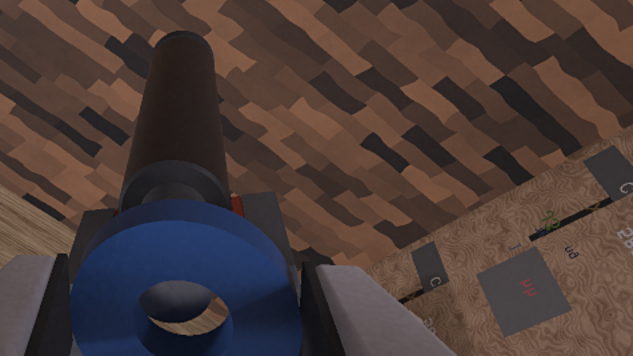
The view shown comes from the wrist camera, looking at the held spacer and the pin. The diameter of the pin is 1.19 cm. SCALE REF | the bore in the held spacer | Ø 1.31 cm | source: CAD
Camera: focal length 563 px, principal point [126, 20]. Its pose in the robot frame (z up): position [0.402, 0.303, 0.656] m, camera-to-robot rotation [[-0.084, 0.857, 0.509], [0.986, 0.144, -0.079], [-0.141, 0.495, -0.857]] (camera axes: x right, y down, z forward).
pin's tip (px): [170, 287]
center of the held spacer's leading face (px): [184, 295]
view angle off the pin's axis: 39.0°
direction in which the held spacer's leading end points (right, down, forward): [0.15, -0.24, 0.96]
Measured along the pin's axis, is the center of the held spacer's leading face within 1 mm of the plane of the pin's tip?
yes
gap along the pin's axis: 0.8 mm
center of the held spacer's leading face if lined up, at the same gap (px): [170, 291]
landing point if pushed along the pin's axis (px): [184, 291]
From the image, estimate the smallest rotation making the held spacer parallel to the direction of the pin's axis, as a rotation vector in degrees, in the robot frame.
[-2, -1, -1]
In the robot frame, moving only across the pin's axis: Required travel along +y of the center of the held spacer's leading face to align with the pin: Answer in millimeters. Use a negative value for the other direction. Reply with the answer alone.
-2.0
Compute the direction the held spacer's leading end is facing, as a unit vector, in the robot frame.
[0.27, 0.04, -0.96]
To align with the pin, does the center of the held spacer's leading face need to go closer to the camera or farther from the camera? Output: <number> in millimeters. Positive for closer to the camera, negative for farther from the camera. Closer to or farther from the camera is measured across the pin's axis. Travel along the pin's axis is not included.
0.4
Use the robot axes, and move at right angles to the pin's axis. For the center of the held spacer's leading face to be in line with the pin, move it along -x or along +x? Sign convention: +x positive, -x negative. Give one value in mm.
-0.2
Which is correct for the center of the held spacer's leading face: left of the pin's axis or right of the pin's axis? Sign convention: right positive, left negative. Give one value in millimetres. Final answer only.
2.0
